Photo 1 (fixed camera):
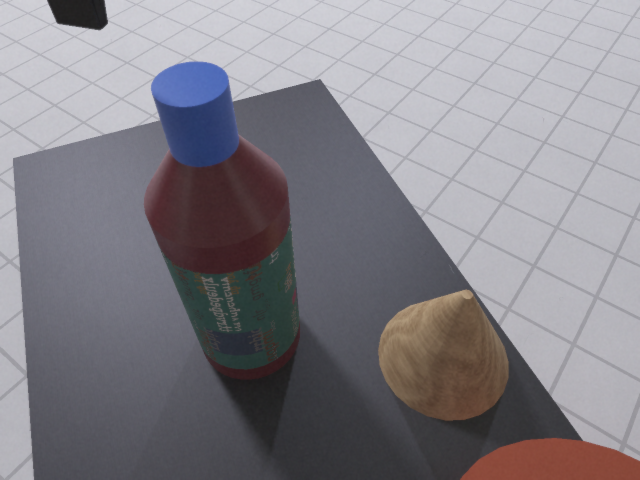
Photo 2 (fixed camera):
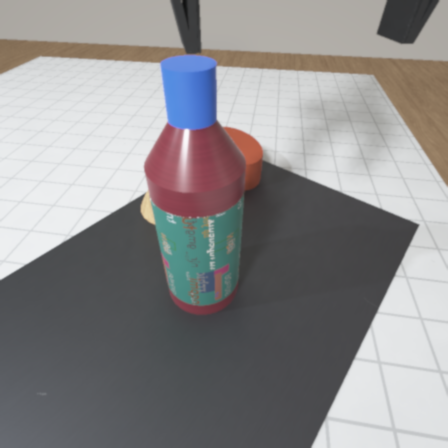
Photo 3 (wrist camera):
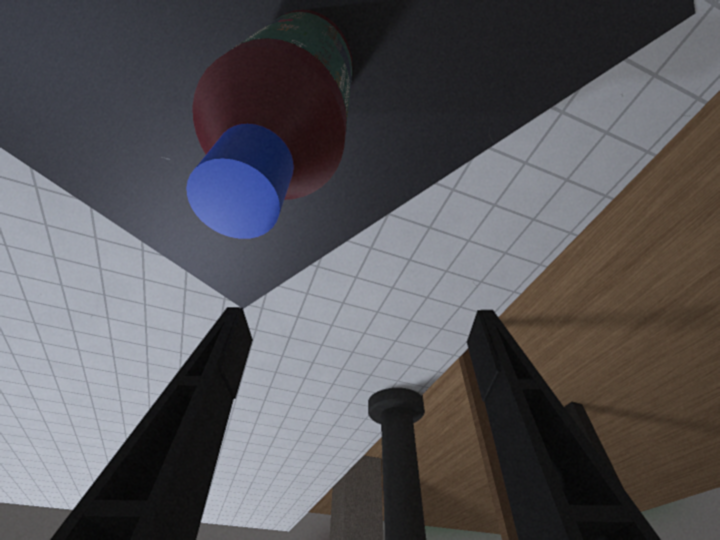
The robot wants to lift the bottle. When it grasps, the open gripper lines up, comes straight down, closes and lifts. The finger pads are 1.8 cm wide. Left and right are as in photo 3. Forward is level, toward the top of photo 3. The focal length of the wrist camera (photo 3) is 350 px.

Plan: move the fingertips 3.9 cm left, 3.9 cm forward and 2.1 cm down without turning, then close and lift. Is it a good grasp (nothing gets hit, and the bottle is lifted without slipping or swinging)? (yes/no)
yes

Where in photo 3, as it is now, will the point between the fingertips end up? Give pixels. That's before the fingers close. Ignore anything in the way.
(236, 194)
